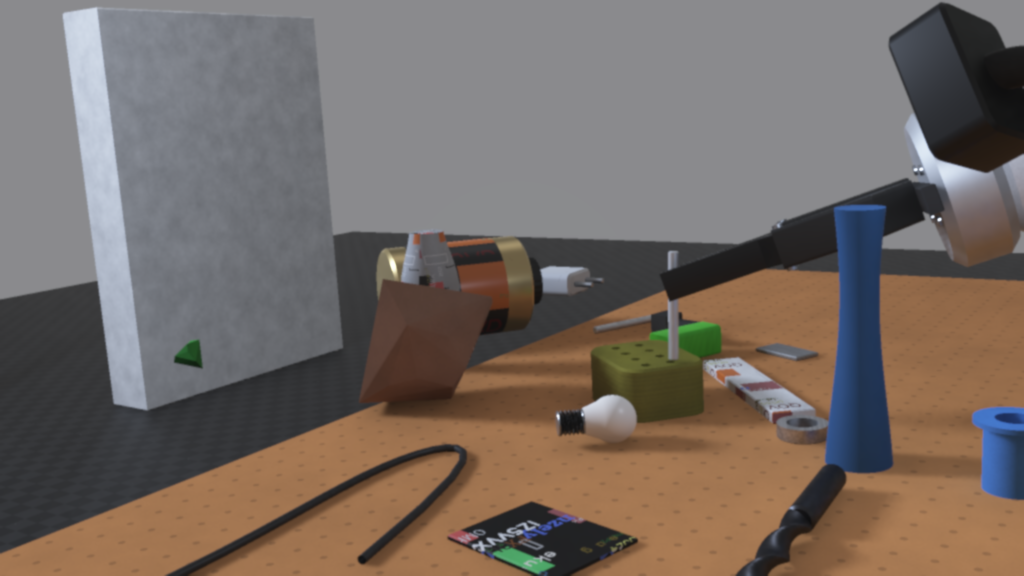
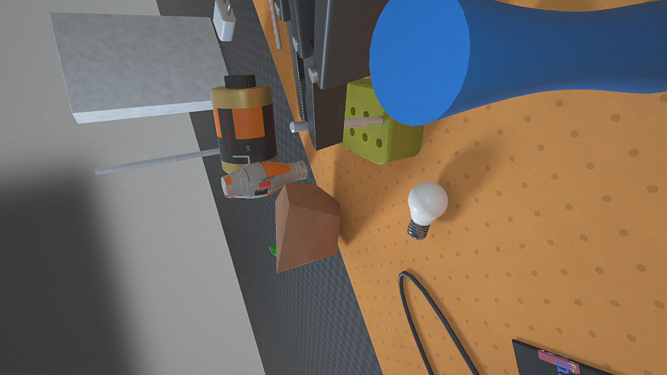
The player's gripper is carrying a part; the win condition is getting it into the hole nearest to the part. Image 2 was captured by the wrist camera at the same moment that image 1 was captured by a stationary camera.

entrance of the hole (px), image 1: (671, 361)
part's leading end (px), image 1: (673, 360)
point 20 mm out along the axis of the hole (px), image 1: (669, 321)
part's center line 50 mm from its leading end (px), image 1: (673, 257)
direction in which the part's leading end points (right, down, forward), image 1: [0.02, 0.99, 0.11]
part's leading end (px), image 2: (381, 120)
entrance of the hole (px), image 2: (380, 120)
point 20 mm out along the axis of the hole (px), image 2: (351, 125)
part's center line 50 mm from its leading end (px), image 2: (296, 126)
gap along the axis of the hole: 1.3 mm
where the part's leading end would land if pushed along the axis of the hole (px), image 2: (383, 120)
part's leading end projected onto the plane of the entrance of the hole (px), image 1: (673, 362)
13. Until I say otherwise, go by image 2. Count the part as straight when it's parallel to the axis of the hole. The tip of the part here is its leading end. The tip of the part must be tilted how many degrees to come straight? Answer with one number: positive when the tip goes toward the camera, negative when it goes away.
-2.2°
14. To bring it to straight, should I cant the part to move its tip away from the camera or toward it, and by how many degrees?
Tip away from the camera, 2.2°
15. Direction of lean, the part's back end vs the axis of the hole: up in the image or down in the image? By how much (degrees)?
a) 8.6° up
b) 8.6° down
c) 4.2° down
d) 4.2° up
d
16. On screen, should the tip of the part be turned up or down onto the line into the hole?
up
